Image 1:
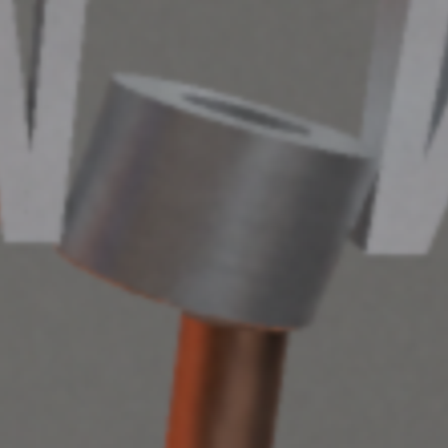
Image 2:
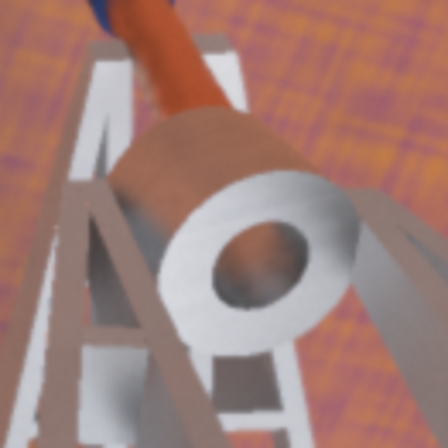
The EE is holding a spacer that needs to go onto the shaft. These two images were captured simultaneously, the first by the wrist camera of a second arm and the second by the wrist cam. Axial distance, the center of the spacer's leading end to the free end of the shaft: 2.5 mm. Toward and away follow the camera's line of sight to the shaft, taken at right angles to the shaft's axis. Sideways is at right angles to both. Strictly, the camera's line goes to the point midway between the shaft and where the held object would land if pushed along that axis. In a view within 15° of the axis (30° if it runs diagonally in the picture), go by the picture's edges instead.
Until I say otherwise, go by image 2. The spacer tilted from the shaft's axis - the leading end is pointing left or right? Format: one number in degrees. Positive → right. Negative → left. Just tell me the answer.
-12
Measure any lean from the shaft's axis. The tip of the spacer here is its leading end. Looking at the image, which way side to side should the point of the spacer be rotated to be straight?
Right
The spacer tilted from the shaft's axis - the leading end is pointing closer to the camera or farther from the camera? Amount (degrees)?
8° closer
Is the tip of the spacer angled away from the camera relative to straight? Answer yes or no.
no
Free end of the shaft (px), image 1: (235, 315)
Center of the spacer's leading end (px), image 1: (179, 282)
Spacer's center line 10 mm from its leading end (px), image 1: (228, 156)
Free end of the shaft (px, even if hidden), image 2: (231, 180)
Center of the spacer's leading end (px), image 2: (191, 194)
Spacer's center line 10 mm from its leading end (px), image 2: (242, 247)
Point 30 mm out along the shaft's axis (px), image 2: (328, 356)
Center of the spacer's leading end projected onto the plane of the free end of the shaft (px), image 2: (185, 182)
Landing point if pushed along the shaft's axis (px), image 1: (175, 313)
